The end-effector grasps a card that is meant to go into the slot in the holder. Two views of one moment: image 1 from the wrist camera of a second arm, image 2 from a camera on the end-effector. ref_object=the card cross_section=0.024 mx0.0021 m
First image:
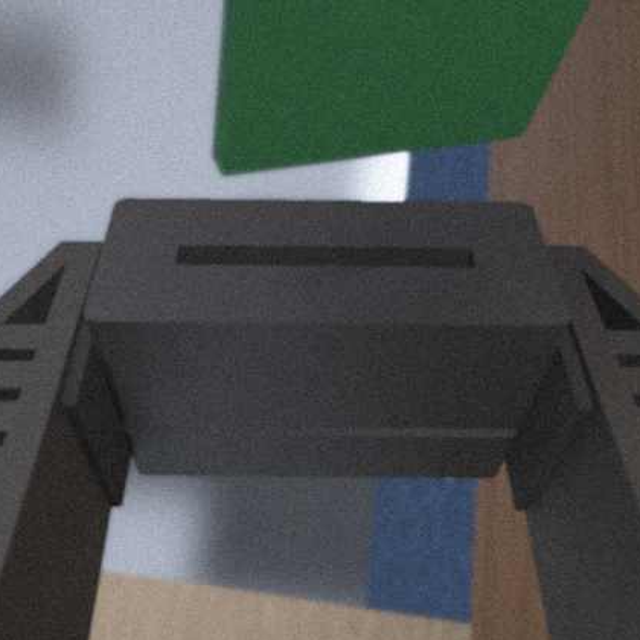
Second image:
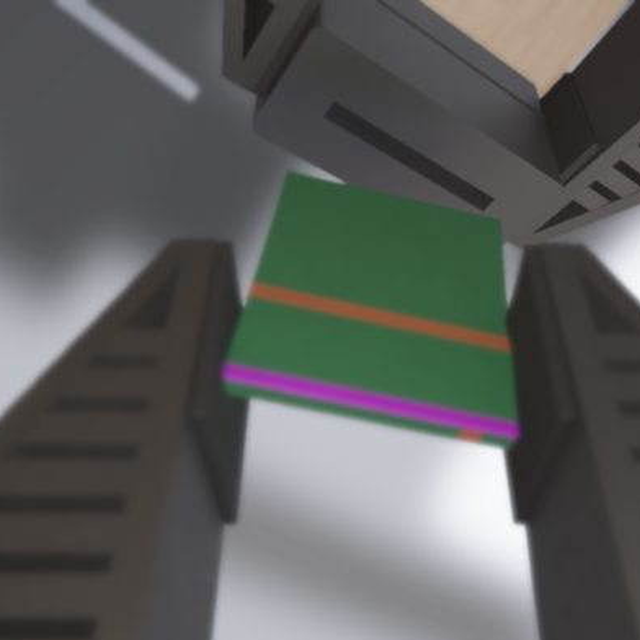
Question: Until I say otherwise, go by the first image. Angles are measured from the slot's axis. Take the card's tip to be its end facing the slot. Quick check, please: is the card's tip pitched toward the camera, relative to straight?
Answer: No
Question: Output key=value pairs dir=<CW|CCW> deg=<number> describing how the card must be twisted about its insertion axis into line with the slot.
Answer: dir=CW deg=23.2
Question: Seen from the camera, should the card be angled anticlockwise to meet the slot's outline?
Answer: No
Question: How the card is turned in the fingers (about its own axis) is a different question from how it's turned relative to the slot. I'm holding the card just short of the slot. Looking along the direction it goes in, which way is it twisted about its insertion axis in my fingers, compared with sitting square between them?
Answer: Clockwise
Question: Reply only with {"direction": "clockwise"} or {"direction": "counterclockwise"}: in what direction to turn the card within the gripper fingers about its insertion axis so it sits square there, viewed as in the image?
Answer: {"direction": "counterclockwise"}
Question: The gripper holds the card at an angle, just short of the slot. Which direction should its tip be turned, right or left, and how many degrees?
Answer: Right, 9.2 degrees
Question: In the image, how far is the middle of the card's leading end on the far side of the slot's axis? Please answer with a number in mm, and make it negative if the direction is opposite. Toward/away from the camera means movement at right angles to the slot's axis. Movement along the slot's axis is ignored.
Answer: +0.5
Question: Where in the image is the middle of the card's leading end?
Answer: (378, 148)
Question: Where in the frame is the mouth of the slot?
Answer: (325, 256)
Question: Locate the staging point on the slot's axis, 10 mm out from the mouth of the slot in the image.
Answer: (331, 148)
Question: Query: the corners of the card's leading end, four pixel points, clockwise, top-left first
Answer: (211, 158), (506, 122), (521, 139), (221, 179)
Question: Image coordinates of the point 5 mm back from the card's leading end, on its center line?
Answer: (398, 83)
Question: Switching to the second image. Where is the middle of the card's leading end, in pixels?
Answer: (393, 202)
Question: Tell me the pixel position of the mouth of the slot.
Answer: (414, 160)
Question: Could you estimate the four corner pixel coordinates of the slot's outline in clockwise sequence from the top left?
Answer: (334, 101), (495, 199), (482, 211), (323, 117)
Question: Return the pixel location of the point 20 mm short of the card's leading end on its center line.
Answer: (380, 319)
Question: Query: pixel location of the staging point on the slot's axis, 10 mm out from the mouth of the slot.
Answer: (418, 215)
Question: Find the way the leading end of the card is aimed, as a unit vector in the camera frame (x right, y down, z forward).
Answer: [0.09, -0.71, 0.69]
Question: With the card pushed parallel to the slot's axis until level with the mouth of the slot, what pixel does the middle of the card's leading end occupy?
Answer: (390, 148)
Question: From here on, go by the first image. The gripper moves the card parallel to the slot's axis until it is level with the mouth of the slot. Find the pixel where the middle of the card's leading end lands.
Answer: (365, 254)
